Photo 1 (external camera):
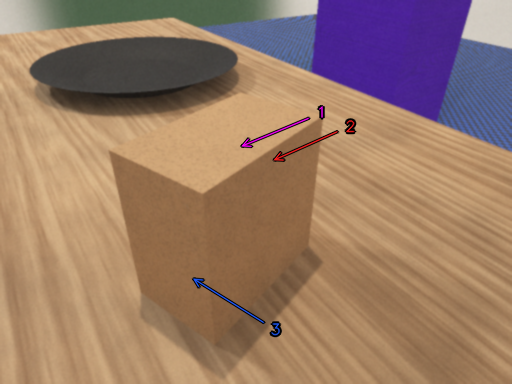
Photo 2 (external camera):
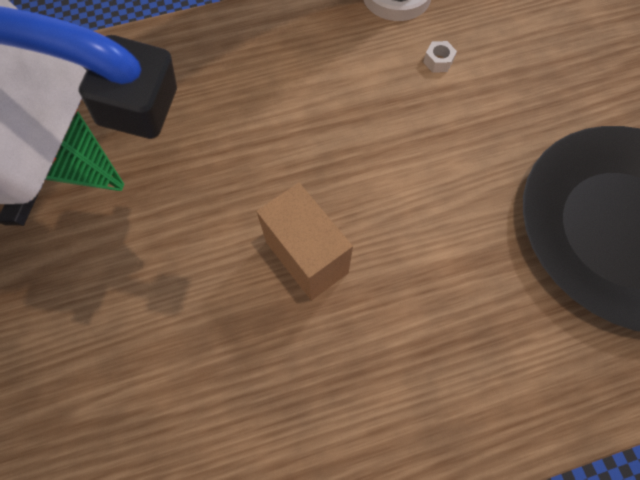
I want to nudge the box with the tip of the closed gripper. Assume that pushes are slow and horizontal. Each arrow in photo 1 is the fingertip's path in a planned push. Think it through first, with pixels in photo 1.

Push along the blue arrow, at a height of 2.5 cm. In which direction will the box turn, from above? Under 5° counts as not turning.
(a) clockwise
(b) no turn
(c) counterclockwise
Center of mass: (228, 207)
Path: (263, 322) to (194, 279)
Looking along the push, its line passes 3.3 cm left of the center of mass.
Pushing on the left turns it clockwise.
Answer: a
